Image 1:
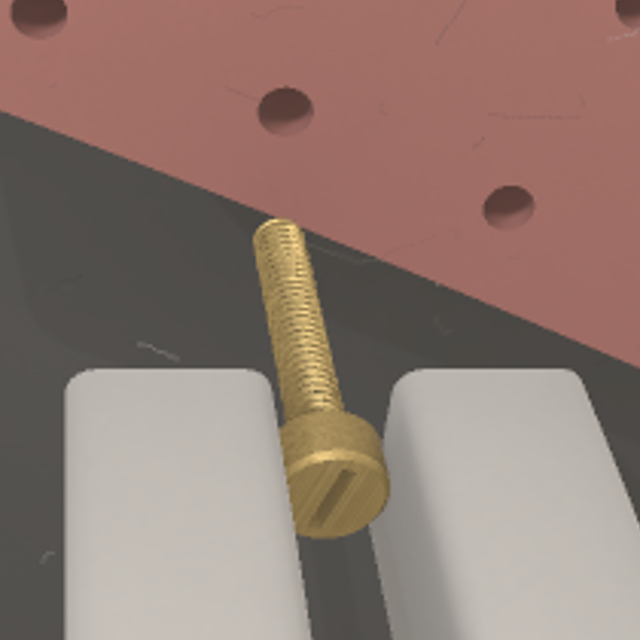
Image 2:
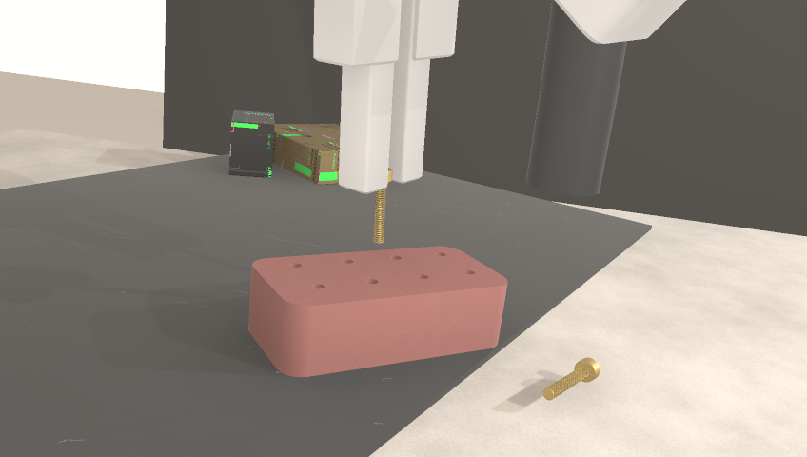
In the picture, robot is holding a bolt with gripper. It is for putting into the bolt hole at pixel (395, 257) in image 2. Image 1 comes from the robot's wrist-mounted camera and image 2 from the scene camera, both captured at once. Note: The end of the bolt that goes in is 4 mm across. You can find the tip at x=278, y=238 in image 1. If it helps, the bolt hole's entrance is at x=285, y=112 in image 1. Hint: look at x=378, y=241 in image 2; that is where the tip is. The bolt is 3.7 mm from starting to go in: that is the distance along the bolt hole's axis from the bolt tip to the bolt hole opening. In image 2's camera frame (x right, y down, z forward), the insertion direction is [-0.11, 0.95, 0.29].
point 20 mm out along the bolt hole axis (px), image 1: x=299, y=263
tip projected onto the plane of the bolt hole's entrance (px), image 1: x=276, y=212
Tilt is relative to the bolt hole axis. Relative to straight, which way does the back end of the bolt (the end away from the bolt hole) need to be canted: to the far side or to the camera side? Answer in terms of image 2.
Far side
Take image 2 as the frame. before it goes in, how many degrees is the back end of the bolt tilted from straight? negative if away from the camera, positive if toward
+3.5°
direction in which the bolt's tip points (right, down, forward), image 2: [-0.06, 0.94, 0.35]
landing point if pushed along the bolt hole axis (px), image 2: x=377, y=250
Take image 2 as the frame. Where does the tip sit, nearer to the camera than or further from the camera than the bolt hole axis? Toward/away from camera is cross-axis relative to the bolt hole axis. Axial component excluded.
further
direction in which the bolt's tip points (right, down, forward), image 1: [0.00, -0.63, 0.78]
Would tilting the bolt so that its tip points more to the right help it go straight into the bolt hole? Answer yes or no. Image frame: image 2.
no
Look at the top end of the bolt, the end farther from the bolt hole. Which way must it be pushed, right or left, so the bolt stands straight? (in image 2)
Right
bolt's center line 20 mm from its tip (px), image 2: x=381, y=191
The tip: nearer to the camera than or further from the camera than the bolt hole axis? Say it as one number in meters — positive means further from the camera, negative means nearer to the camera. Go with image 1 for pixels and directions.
0.0089
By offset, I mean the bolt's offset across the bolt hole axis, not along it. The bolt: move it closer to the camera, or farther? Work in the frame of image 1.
Closer
